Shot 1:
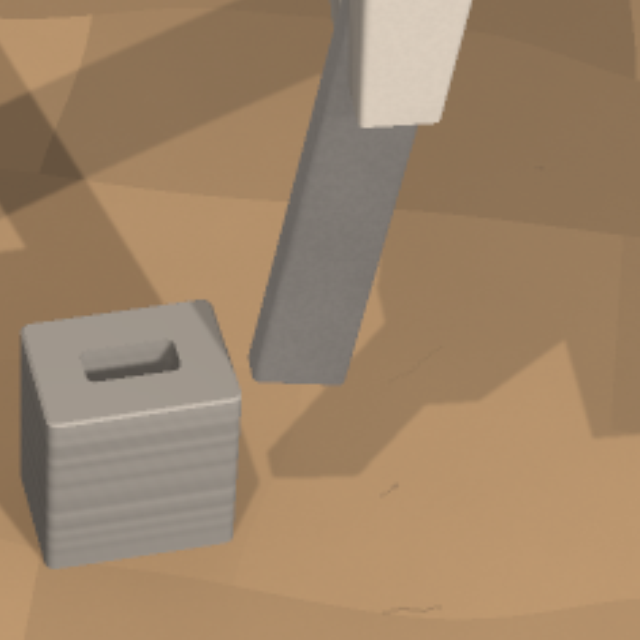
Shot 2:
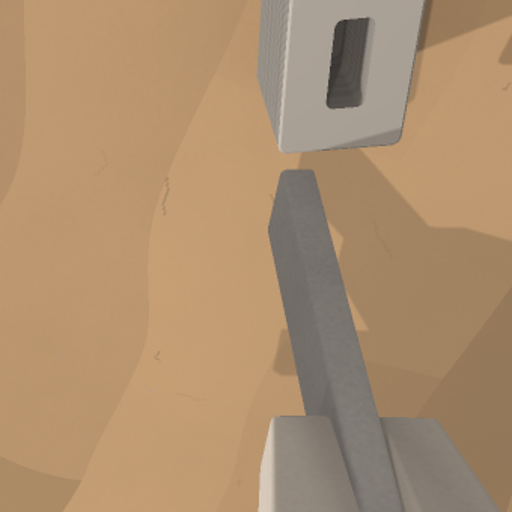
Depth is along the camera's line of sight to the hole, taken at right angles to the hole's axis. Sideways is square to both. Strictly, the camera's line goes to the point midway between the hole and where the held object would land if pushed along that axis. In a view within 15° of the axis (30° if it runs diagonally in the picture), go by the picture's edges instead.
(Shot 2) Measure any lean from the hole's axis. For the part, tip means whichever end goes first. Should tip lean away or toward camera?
away
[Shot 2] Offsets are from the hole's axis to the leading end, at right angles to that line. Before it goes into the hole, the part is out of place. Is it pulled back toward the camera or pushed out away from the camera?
Pushed out
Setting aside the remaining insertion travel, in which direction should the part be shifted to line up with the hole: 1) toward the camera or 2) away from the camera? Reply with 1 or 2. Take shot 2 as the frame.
1
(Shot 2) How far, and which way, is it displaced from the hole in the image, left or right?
15 mm left
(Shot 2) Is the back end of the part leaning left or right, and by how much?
Left, 3°
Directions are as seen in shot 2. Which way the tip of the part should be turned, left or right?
It should be turned to the left.
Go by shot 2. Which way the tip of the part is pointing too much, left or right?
It points too much to the right.
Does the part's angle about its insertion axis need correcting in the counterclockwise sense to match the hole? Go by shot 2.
Yes.
